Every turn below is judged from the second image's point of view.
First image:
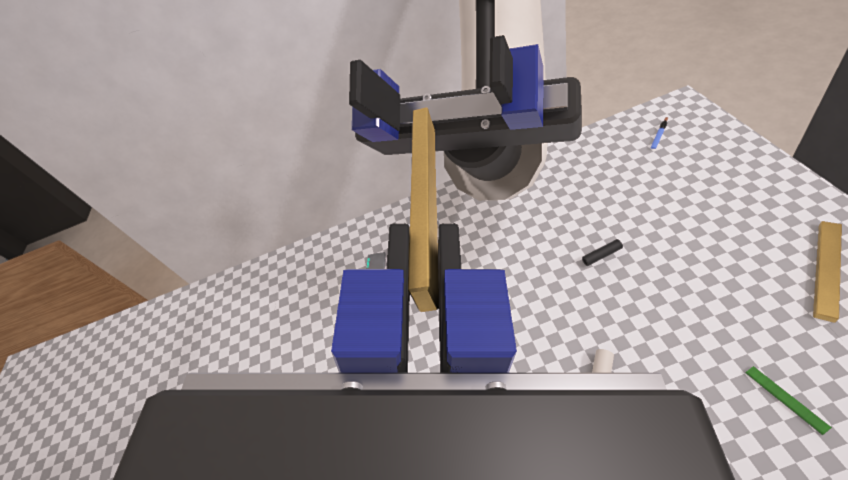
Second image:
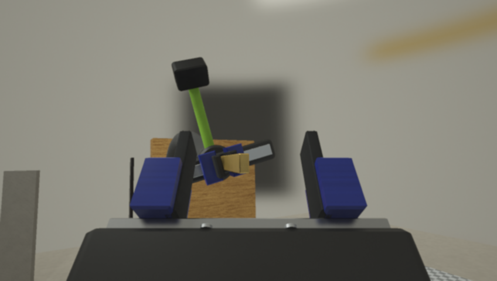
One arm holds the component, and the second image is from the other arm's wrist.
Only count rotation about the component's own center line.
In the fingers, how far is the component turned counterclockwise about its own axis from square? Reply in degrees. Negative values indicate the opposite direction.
-15
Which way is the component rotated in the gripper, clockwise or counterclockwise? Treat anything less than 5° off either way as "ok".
clockwise
